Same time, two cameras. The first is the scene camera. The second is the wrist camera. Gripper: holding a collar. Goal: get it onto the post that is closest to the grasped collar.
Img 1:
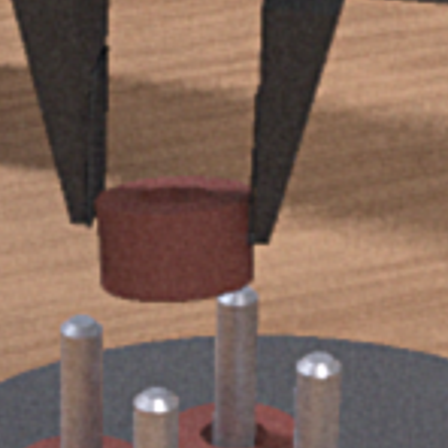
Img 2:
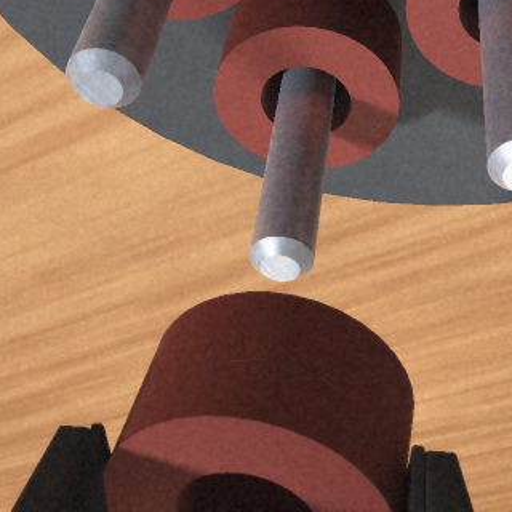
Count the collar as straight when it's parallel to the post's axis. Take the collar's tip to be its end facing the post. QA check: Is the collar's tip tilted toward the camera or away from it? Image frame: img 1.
The tip is tilted 10° toward the camera.
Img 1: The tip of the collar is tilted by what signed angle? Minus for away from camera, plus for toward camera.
+10°
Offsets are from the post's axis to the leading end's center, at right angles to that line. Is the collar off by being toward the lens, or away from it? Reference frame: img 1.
Away from the lens, 4.2 mm.
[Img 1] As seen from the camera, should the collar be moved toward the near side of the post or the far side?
near
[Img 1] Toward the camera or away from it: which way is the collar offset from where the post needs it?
Away
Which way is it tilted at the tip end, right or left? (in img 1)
right
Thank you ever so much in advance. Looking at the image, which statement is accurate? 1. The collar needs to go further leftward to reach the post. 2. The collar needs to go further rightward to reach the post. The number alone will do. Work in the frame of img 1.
1
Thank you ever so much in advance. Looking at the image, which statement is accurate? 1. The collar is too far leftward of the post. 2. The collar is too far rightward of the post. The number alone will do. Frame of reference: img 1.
2
